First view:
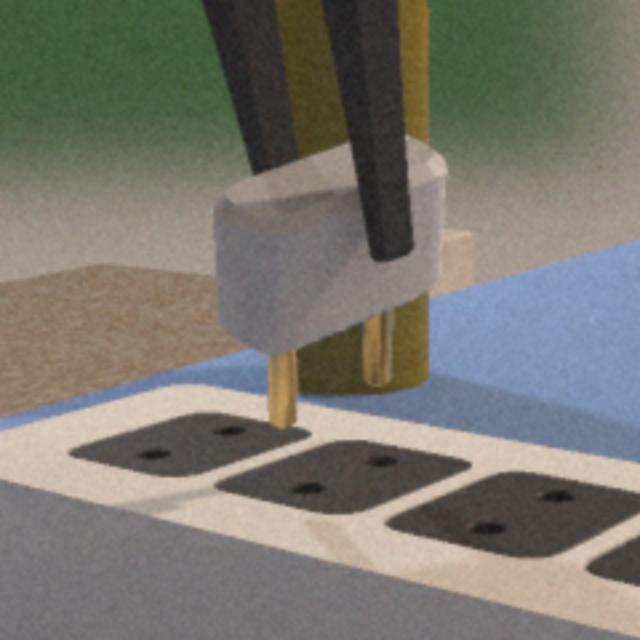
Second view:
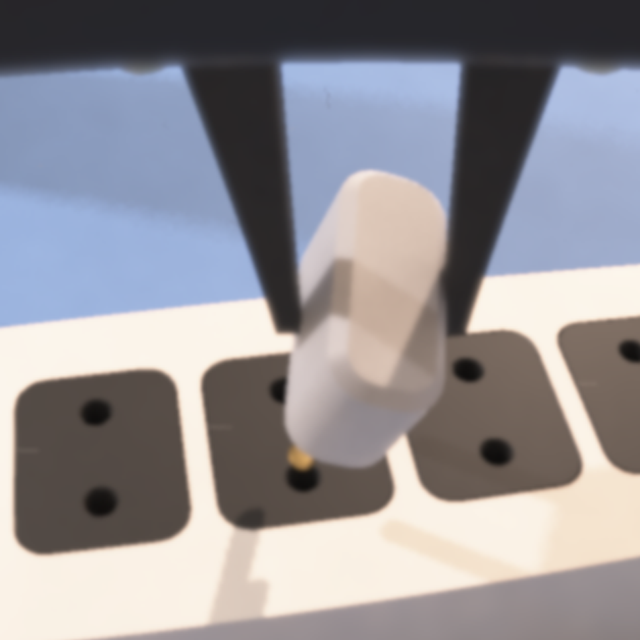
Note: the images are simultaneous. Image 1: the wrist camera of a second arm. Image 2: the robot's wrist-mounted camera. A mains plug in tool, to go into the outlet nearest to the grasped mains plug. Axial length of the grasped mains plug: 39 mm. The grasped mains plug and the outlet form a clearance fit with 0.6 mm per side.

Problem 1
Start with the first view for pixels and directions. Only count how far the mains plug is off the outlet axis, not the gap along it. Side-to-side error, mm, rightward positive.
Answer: -2 mm

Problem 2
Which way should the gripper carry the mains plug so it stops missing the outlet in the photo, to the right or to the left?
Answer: It should carry it to the right.

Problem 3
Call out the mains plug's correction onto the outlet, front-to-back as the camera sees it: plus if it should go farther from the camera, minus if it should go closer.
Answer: +4 mm

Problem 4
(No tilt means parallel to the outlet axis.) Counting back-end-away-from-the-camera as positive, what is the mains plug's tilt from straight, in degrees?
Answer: -20 degrees

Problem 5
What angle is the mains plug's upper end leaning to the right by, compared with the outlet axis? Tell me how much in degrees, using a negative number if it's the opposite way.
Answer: 1

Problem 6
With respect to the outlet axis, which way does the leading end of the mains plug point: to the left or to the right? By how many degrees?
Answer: Left, 1 degree

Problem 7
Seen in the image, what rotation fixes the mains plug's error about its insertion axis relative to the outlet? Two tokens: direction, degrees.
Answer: anticlockwise 12

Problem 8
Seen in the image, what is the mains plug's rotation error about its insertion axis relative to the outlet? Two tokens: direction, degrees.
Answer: clockwise 12

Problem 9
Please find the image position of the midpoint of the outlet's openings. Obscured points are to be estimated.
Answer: [344, 474]

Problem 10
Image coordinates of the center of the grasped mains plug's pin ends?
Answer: [331, 400]

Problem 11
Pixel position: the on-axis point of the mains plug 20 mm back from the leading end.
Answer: [331, 288]

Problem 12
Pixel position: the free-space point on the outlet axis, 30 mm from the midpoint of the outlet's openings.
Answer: [341, 288]

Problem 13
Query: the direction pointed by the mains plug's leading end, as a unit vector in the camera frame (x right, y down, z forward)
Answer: [-0.02, 0.77, 0.64]

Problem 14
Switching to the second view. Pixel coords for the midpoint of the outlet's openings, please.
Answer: [293, 432]

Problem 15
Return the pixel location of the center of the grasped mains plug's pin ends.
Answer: [305, 403]

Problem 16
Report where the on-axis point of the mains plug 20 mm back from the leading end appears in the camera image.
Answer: [347, 344]

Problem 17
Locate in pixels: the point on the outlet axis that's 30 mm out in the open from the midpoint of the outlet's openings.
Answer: [297, 310]

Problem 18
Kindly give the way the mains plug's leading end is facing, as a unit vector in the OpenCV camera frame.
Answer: [-0.35, 0.43, 0.83]

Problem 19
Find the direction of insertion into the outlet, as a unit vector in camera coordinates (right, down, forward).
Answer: [-0.07, 0.64, 0.77]

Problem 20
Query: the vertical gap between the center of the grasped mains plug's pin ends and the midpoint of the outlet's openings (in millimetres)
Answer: 13 mm

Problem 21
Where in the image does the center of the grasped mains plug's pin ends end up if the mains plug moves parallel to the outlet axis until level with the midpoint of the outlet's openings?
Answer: [303, 452]

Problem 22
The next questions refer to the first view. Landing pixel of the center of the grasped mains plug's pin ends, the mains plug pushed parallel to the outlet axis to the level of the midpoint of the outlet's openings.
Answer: [332, 481]

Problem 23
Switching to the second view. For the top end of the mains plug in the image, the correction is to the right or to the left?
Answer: left

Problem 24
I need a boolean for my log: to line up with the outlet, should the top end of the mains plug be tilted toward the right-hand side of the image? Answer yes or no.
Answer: no
